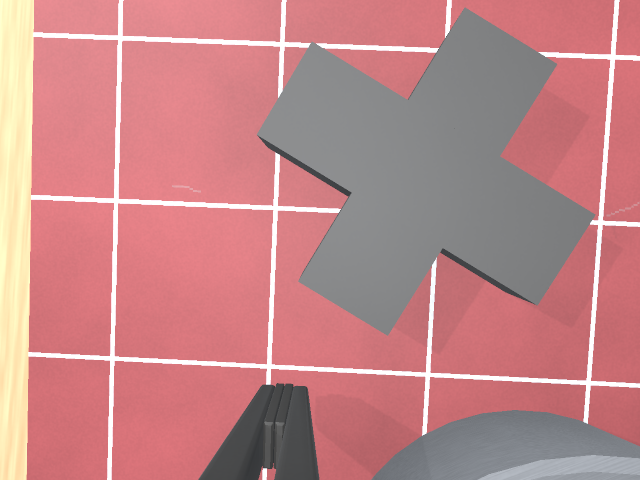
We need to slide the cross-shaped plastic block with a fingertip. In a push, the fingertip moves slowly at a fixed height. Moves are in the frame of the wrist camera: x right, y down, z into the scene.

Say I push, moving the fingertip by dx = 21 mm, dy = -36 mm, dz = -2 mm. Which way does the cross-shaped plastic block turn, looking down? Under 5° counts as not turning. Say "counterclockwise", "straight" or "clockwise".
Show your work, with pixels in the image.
The push goes from [284, 401] to [366, 265].
In the image, it goes mostly up.
The center of mass is at [417, 178]. Projected to the push's height, it's at [422, 176].
The push's line passes through the center of mass.
Pushing up, through the center of mass, slides it with almost no turn.
Answer: straight

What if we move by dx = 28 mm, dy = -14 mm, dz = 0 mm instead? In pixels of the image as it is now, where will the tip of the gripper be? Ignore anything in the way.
[392, 349]
